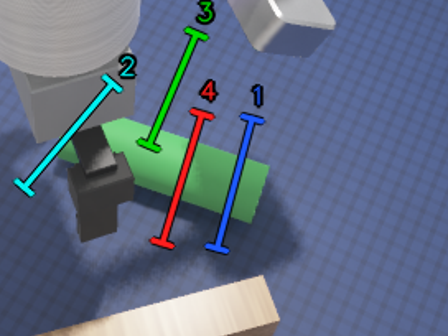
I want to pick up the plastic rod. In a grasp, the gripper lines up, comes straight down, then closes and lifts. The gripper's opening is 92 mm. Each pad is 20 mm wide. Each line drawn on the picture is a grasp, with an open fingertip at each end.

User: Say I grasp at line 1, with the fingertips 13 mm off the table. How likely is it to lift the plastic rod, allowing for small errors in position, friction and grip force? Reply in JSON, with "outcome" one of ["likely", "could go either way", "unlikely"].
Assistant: {"outcome": "likely"}
